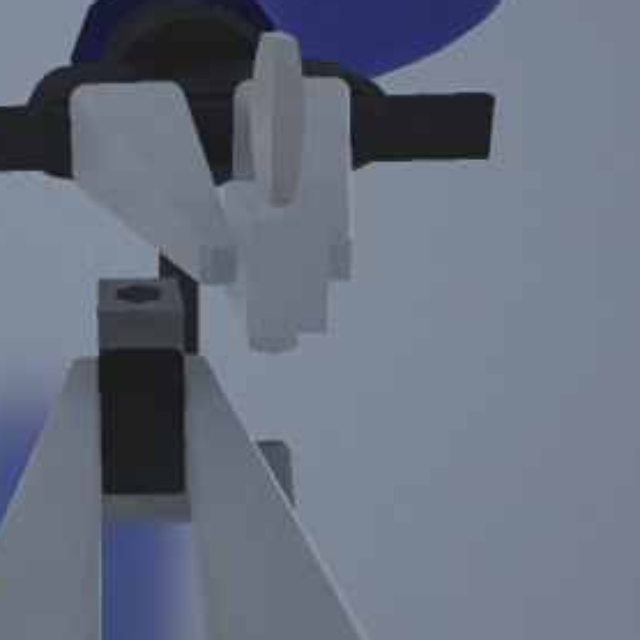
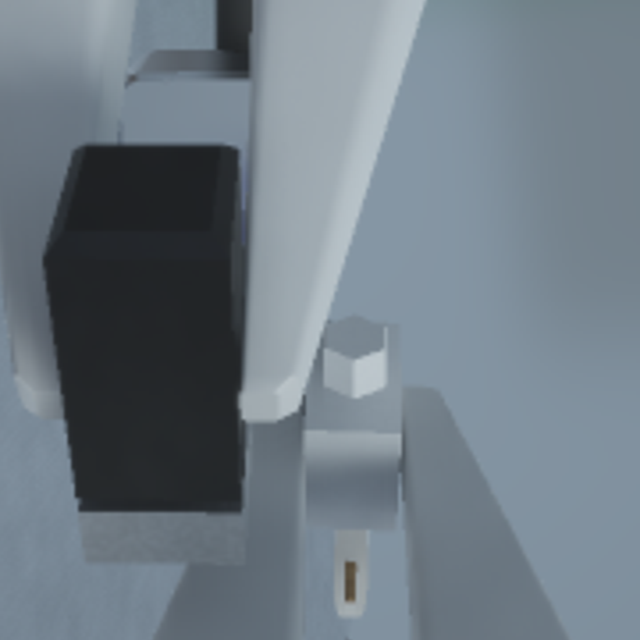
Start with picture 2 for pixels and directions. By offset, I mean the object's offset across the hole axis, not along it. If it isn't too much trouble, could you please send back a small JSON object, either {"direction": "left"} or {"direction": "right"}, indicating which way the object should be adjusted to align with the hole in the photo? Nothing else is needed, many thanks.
{"direction": "left"}
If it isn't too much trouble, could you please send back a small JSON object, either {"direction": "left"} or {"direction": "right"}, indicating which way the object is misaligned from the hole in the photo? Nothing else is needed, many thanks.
{"direction": "right"}
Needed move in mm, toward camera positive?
26.2 mm
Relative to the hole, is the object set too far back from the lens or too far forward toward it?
Too far back from the lens, 26.2 mm.
